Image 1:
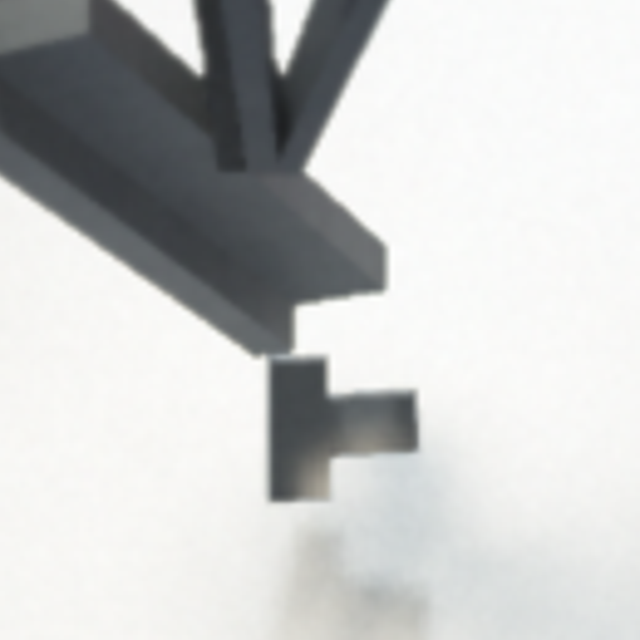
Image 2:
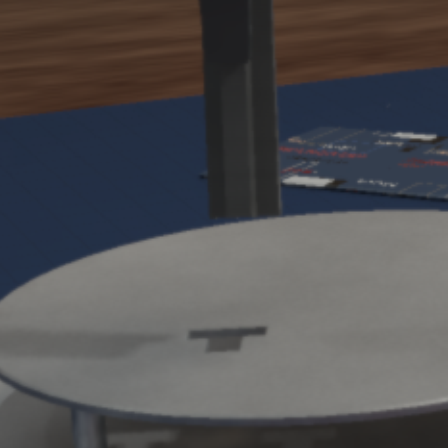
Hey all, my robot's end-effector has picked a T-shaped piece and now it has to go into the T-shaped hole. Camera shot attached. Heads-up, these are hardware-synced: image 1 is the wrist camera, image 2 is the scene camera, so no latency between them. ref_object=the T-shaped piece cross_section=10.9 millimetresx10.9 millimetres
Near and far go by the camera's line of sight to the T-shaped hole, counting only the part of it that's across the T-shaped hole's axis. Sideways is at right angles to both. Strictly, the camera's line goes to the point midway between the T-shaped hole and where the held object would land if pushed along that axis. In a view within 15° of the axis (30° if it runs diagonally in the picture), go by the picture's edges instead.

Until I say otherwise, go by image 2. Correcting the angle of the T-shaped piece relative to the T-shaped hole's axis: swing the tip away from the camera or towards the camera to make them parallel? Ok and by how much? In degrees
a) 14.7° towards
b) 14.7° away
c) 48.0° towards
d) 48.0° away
b
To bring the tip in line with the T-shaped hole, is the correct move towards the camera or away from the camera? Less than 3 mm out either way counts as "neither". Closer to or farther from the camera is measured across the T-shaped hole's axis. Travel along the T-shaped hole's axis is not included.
neither
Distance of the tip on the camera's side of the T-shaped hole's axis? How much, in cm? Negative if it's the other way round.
+0.23
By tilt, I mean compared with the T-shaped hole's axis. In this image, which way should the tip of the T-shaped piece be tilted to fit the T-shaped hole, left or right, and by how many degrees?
Right, 1.6 degrees
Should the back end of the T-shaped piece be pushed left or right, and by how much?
Left, 1.6°
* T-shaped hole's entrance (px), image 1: (341, 424)
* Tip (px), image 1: (321, 280)
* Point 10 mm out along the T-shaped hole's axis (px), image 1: (320, 383)
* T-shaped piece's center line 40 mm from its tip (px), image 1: (38, 47)
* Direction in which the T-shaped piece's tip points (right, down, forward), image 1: [0.41, 0.26, 0.87]
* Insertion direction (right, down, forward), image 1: [0.16, 0.29, 0.94]
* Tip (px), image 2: (243, 217)
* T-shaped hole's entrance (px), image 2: (224, 339)
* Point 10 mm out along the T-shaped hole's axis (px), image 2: (220, 278)
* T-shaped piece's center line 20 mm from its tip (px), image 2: (237, 90)
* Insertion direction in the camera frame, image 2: [0.01, 0.97, 0.23]
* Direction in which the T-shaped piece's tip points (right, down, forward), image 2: [0.05, 1.00, -0.02]
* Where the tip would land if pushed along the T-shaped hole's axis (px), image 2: (251, 341)
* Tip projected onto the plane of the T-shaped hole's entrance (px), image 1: (363, 373)
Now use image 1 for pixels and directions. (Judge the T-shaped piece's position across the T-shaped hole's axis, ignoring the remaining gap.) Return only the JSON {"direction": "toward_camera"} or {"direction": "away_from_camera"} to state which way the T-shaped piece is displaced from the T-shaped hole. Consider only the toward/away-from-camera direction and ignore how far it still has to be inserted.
{"direction": "away_from_camera"}
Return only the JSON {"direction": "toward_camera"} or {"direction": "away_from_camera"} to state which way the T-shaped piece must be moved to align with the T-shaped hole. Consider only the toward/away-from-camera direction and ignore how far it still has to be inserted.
{"direction": "toward_camera"}
